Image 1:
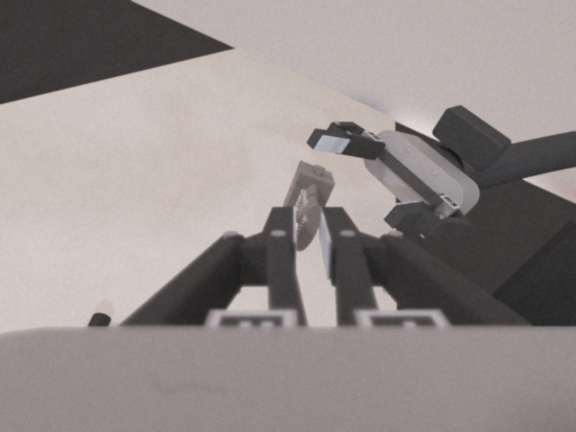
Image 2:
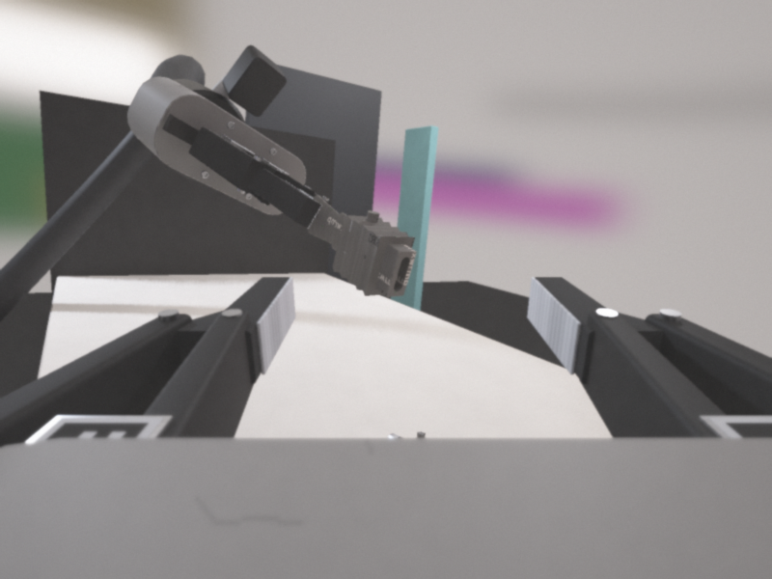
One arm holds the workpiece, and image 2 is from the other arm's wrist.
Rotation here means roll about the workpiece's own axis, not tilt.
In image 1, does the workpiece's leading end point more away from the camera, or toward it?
Away
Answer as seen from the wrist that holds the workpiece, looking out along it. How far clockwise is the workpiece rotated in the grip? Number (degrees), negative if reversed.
21
